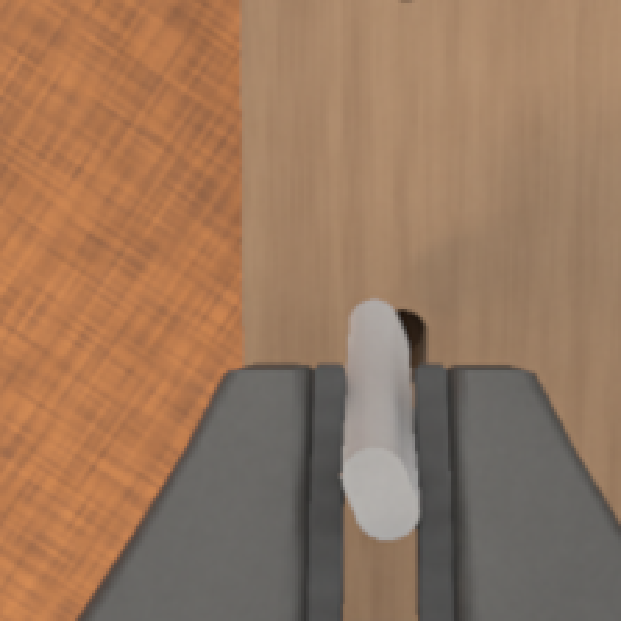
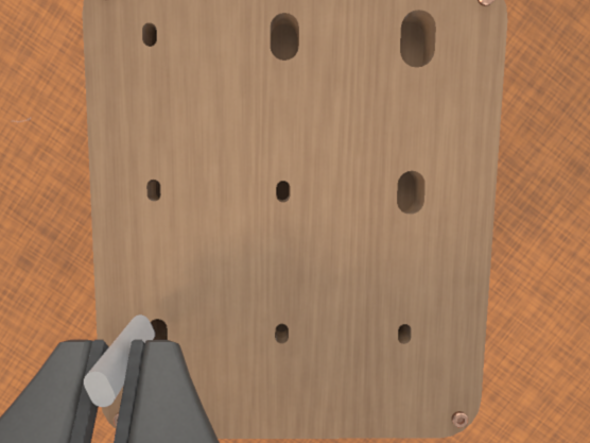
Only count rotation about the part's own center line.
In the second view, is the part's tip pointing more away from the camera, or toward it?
Away
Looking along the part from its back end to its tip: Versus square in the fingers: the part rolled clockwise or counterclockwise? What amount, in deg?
21 degrees counterclockwise
